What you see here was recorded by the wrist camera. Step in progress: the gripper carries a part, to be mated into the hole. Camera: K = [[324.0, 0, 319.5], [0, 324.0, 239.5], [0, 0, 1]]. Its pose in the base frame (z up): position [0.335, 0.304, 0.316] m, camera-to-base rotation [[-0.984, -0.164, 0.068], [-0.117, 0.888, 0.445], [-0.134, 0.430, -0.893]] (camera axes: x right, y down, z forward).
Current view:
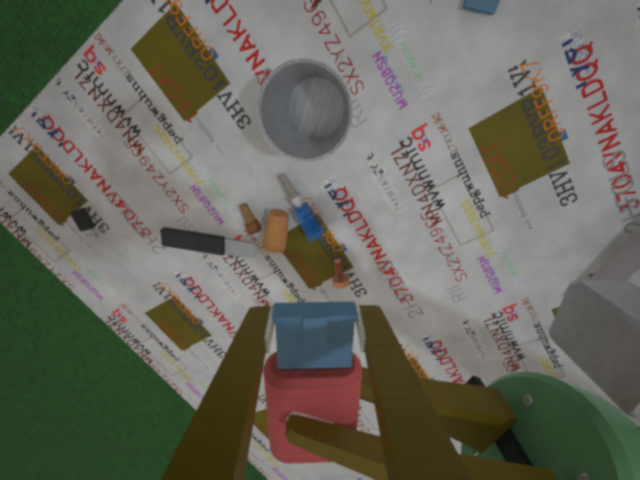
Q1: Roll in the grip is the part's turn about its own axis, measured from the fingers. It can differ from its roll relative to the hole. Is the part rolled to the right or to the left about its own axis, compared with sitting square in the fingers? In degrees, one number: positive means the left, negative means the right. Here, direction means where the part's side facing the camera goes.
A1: -1.4
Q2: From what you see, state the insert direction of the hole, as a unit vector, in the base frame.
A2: [-0.11, 0.99, 0.01]
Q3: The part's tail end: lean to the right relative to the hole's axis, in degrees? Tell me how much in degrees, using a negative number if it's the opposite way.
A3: 0.1
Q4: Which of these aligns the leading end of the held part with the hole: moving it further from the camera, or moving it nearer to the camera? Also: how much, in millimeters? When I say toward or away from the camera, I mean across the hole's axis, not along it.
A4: 2.7 mm further
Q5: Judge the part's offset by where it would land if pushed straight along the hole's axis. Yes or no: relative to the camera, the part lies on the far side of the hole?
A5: No
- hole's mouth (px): (313, 361)
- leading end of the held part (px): (314, 361)
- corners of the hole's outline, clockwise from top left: (278, 354), (348, 352), (350, 368), (277, 370)
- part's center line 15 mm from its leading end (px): (314, 325)
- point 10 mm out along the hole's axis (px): (314, 338)
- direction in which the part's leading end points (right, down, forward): [-0.01, 0.91, 0.42]
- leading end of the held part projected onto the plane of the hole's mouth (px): (314, 367)
